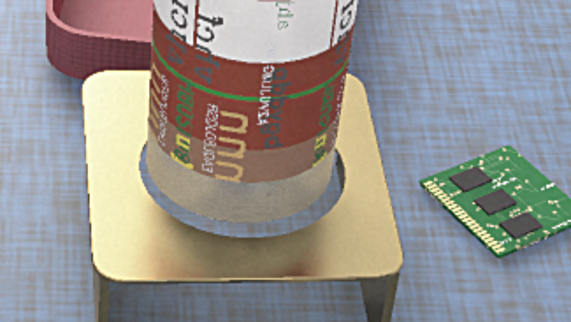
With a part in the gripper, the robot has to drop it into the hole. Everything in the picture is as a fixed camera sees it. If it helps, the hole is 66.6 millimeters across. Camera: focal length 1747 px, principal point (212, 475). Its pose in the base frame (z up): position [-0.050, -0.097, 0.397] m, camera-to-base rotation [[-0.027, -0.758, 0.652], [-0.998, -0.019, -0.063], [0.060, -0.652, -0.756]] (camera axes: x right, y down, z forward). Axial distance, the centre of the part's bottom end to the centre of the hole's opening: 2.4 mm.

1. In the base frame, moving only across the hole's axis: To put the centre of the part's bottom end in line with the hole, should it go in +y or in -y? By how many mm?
1.5 mm -y
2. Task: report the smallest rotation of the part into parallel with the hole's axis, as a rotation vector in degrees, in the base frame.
[0, 0, 0]
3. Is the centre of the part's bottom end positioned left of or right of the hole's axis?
left
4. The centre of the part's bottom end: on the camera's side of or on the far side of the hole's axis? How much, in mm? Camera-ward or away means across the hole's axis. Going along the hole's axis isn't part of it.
1.8 mm to the camera's side
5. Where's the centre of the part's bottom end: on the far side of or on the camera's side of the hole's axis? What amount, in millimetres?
1.8 mm to the camera's side
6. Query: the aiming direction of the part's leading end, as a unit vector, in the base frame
[0.00, 0.01, -1.00]
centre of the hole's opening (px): (242, 168)
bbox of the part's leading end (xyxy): [152, 111, 324, 222]
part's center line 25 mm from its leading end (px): (244, 102)
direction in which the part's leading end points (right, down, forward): [-0.07, 0.65, 0.76]
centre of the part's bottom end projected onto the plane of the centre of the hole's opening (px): (238, 171)
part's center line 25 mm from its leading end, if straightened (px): (244, 101)
